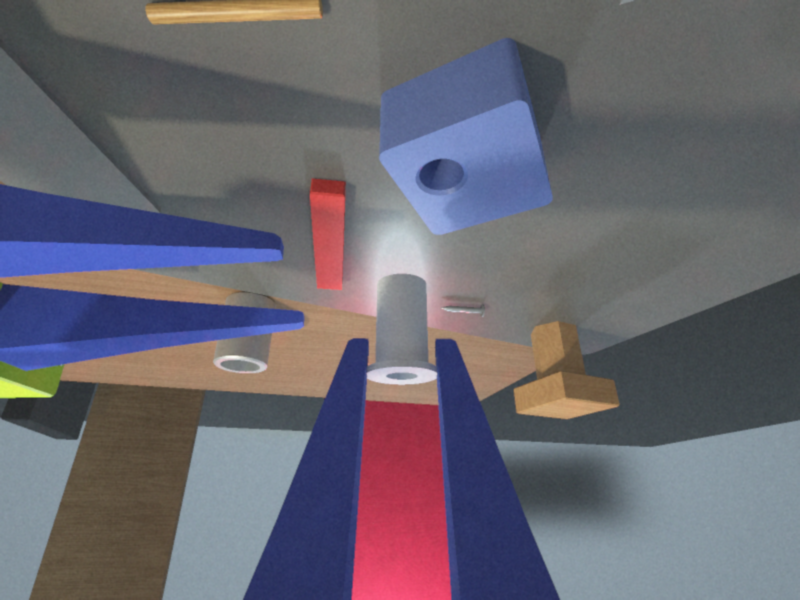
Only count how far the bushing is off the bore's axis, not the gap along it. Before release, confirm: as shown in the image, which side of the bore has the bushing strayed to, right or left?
Left
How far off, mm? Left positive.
14.6 mm
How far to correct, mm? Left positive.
-14.6 mm
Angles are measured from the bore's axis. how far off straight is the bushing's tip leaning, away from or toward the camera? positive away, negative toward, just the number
-3.2°
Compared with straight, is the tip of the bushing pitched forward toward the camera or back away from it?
The tip is pitched forward toward the camera.
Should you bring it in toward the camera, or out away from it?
In toward the camera
